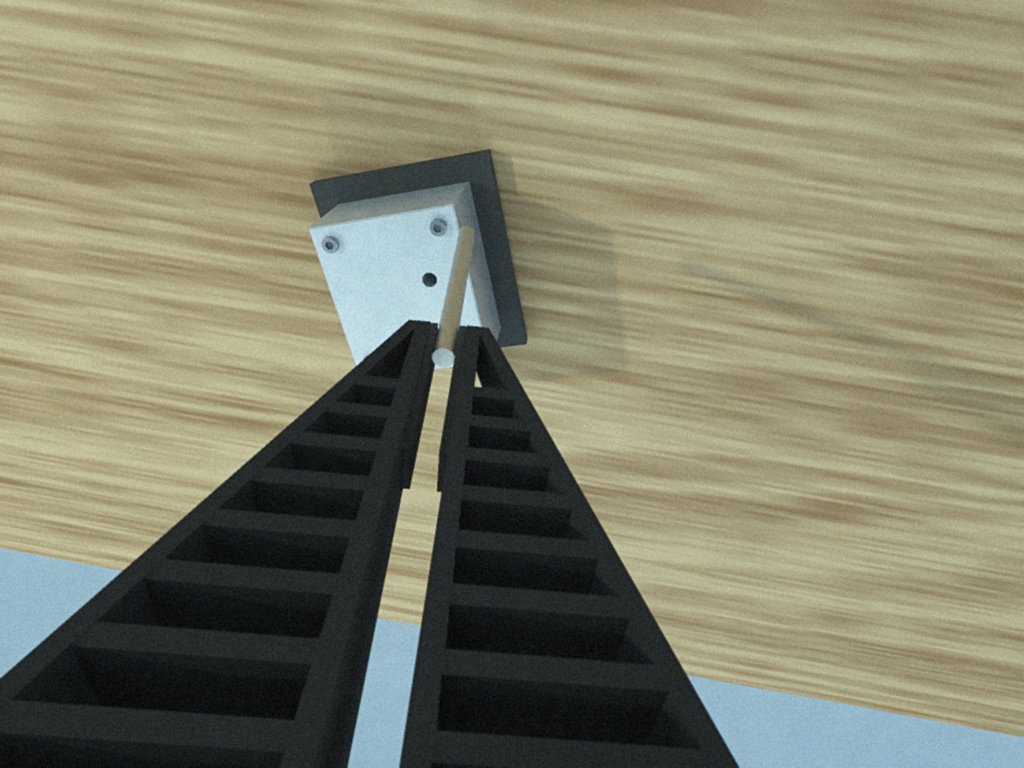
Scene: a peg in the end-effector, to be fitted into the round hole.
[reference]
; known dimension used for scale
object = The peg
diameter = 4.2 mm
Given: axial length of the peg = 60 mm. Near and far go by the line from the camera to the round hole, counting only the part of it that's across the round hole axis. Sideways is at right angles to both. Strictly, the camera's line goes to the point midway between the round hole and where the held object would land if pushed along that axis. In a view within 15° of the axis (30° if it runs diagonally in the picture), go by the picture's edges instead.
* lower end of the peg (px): x=466, y=233
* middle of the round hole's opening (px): x=429, y=280
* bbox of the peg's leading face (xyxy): [458, 225, 474, 240]
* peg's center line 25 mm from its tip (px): x=458, y=276
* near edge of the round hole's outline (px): x=433, y=274
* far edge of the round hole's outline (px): x=426, y=285
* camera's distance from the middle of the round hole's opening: 19.5 cm
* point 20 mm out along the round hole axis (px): x=413, y=307
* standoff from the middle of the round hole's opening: 11.2 mm
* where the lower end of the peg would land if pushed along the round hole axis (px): x=473, y=221
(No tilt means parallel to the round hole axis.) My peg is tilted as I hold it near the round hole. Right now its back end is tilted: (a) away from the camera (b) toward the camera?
a
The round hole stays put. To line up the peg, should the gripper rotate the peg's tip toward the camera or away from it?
Rotate the tip 2° away from the camera.
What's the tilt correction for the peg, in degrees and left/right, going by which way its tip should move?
7° right
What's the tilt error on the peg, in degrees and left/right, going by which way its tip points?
7° left
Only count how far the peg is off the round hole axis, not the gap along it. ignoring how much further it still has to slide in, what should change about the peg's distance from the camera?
make it farther
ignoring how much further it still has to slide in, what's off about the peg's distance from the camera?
it's too close
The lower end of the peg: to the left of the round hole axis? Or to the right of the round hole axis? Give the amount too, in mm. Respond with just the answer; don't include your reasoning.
right, 2.2 mm
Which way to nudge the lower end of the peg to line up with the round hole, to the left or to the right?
left
